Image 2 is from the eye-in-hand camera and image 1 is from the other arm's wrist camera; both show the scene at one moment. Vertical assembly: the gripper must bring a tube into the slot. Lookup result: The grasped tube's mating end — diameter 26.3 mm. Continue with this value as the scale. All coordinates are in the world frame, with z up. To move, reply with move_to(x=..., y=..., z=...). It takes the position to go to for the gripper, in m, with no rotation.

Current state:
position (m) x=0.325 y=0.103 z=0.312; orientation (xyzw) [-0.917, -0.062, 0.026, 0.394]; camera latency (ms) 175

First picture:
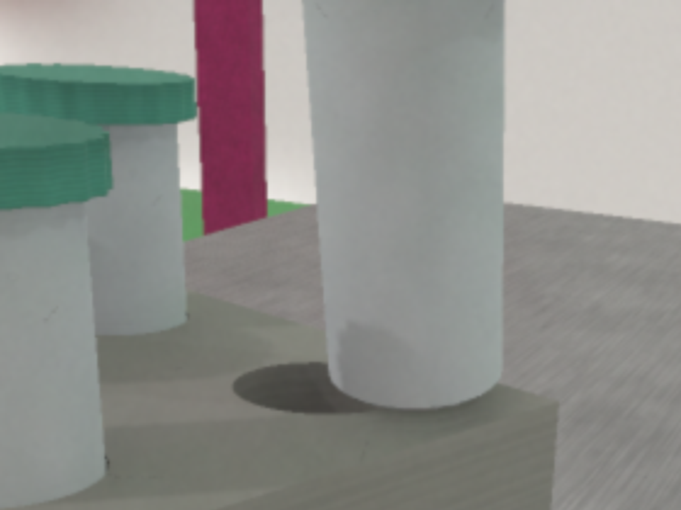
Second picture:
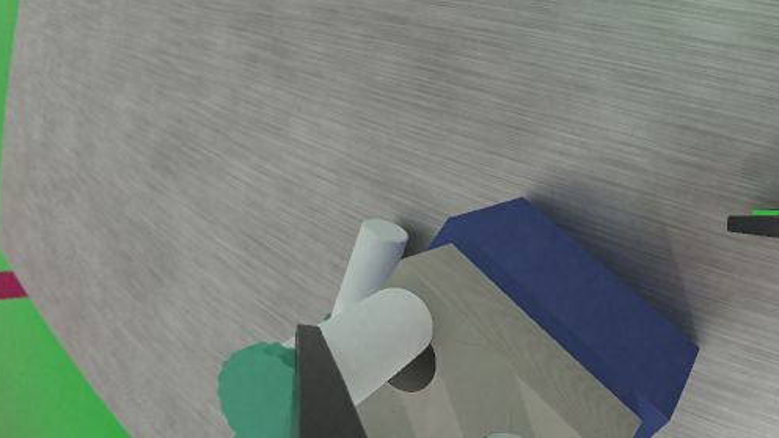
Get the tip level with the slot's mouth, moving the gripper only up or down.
move_to(x=0.325, y=0.103, z=0.309)
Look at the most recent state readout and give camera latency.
175 ms
